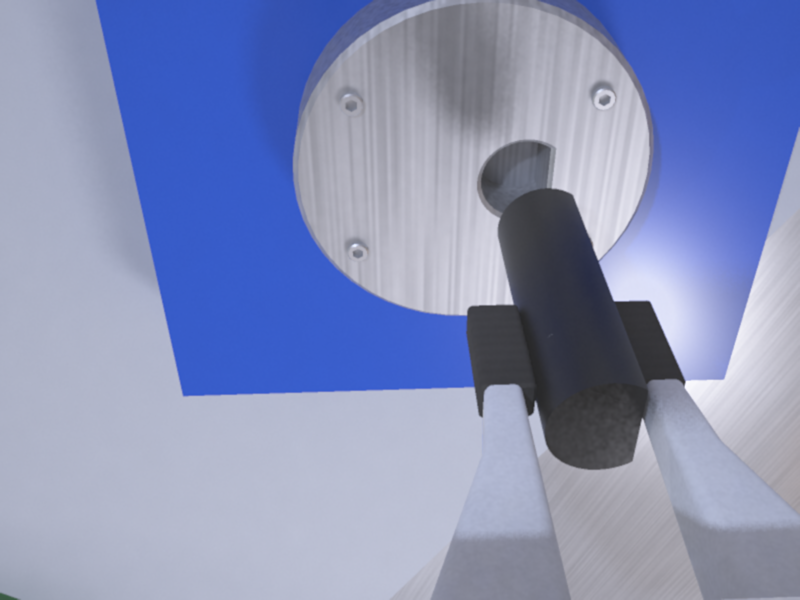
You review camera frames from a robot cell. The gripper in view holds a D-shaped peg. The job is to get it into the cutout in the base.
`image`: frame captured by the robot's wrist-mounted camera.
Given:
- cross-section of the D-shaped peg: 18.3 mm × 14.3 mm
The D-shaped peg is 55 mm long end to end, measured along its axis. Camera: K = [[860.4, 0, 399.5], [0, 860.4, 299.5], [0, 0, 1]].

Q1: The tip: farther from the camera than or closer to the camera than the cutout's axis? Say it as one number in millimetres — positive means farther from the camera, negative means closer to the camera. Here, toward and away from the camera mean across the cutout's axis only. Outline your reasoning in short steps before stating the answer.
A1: Tip at (542, 228), cutout at (523, 182)
Gap along the axis ≈ 20.5 mm
Pushed straight in, it lands at (527, 177)
Its miss has a component of 3.2 px closer to the camera
Scale that way ≈ 3.93 px/mm
Offset = 3.2 / 3.93 = 0.8 mm
=> -0.8

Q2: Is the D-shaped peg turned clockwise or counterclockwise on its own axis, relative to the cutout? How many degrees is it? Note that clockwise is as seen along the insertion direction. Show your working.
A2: Across its tip, its midline runs from (507, 229) to (578, 227)
Matched to the cutout, that would run from (507, 228) to (578, 227)
So it's rolled about 0°
=> 0°
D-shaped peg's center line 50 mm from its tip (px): (597, 403)
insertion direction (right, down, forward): [-0.04, -0.61, 0.80]
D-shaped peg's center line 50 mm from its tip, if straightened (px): (597, 403)
